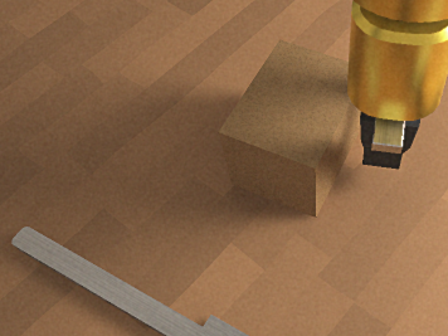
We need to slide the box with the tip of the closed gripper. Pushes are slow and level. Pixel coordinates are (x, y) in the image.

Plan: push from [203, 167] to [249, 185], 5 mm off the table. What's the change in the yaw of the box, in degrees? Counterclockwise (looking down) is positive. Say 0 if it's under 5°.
19
